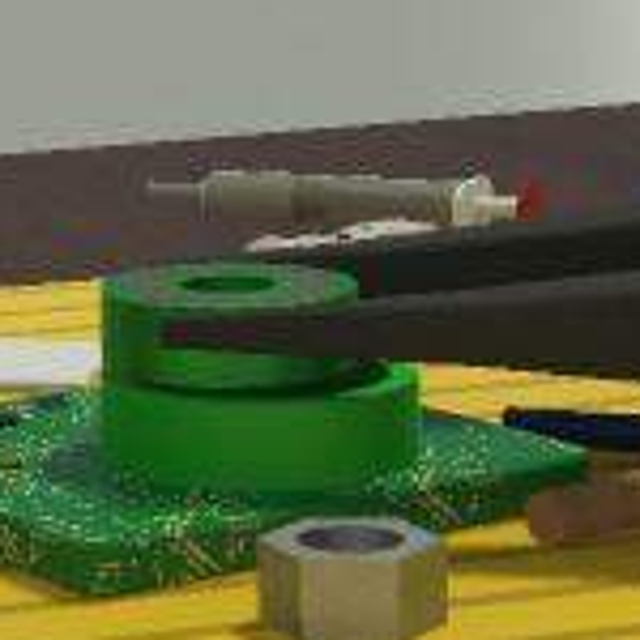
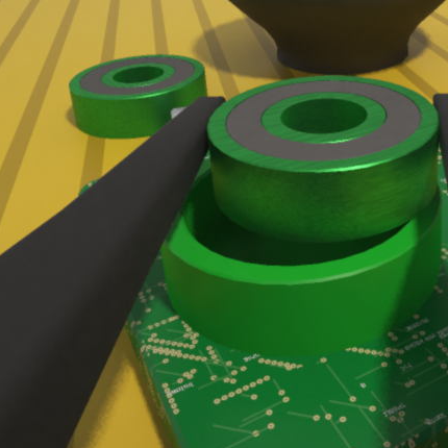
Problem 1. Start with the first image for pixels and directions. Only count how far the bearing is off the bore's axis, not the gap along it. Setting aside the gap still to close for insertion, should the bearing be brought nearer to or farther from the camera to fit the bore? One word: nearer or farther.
nearer

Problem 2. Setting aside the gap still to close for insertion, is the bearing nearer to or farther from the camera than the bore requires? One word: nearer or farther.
farther

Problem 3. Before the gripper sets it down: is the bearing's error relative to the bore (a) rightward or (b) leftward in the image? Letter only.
b
